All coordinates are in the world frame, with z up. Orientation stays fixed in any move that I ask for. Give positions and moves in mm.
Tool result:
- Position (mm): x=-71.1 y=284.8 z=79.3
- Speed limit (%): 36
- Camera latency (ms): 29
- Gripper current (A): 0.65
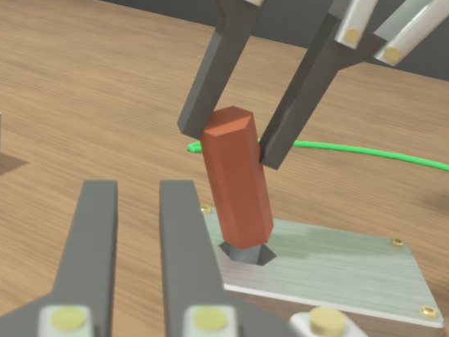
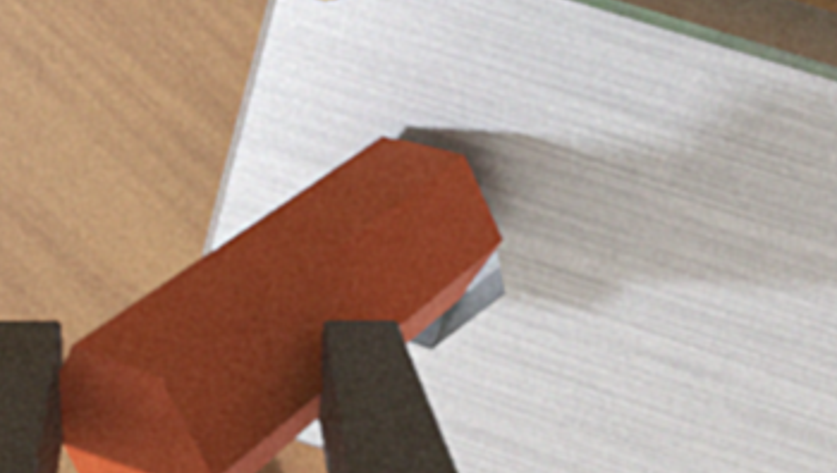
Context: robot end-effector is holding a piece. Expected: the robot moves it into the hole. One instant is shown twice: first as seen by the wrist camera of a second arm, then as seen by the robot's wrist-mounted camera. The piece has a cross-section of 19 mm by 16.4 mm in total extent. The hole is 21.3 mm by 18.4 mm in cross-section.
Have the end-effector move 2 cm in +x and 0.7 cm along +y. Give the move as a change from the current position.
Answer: x=20.0 y=7.0 z=0.0
